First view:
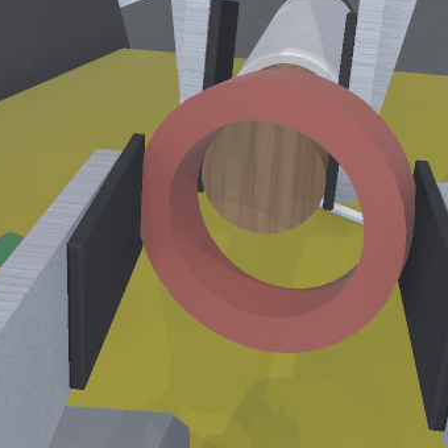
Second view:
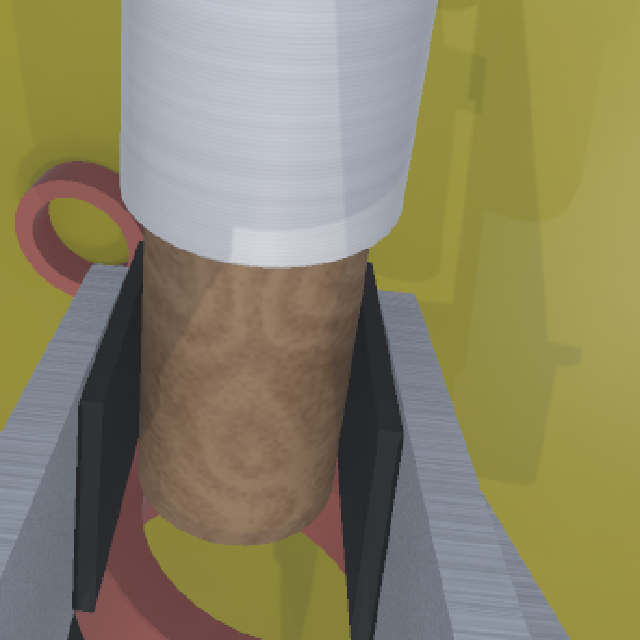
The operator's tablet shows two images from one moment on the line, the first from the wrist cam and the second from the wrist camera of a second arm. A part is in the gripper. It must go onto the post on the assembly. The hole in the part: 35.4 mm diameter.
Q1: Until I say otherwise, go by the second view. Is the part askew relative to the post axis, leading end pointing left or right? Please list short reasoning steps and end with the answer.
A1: Leading end at (270, 533)
10 mm back along its center line: (249, 586)
If it were straight, that would be at (264, 583)
The difference has a component of 15.4 px left
At about 7.3 px/mm, that's 15.4 / 7.3 = 2.1 mm
Its rear end leans asin(2.1 / 10) = 12° that way, so its leading end points right
Final answer: right

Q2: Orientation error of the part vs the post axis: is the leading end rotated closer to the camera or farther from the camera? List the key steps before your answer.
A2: Leading end at (270, 533)
10 mm back along its center line: (249, 586)
If it were straight, that would be at (264, 583)
The difference has a component of 5.7 px closer to the camera
At about 6.0 px/mm, that's 5.7 / 6.0 = 1.0 mm
Its rear end leans asin(1.0 / 10) = 6° that way, so its leading end points farther from the camera
Final answer: farther

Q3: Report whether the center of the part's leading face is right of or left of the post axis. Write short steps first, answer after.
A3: Leading end at (270, 533), post at (235, 468)
Gap along the axis ≈ 10.3 mm
Pushed straight on, it lands at (277, 477)
Its miss has a component of 42.5 px right
Scale that way ≈ 7.8 px/mm
Offset = 42.5 / 7.8 = 5.4 mm
Final answer: right
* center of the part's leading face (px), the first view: (284, 199)
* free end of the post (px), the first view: (262, 177)
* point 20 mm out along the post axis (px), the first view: (246, 223)
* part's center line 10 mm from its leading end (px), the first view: (266, 217)
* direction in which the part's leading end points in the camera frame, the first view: [0.37, -0.22, 0.90]
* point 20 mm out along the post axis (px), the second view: (226, 572)
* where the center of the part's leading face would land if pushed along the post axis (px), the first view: (290, 177)
